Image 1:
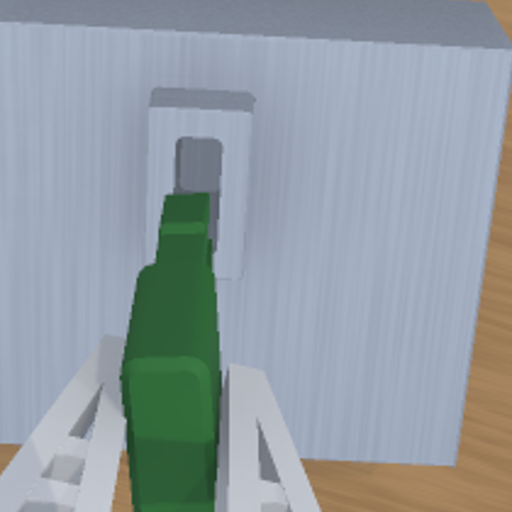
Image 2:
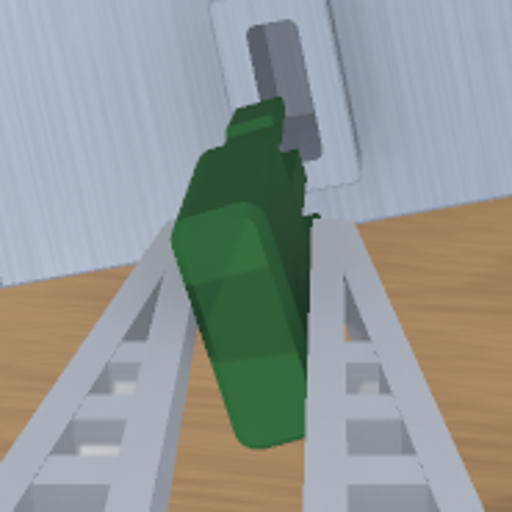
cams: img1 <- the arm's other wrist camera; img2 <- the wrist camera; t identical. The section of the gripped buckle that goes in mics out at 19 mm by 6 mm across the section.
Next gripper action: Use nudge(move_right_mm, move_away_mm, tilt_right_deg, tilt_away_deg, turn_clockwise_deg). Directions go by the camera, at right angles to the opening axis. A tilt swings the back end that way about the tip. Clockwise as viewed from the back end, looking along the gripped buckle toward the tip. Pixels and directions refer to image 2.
nudge(-1.0, -2.8, 0, 0, 6)
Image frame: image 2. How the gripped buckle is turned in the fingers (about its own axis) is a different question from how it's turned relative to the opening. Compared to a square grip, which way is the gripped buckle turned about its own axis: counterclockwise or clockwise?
Counterclockwise
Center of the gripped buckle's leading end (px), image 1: (191, 250)
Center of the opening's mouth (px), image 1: (196, 197)
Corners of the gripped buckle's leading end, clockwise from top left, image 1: (164, 194), (209, 192), (216, 303), (173, 305)
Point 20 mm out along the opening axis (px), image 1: (190, 264)
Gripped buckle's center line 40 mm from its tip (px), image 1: (172, 445)
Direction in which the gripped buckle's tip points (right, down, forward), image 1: [0.01, -0.34, 0.94]
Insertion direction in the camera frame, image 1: [0.01, -0.34, 0.94]
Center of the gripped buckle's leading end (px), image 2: (279, 168)
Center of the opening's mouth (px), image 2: (284, 93)
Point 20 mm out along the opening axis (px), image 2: (275, 141)
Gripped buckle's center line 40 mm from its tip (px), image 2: (251, 321)
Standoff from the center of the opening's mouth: 21 mm
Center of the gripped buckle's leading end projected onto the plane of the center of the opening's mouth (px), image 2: (288, 113)
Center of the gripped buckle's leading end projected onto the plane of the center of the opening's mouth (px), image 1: (197, 180)
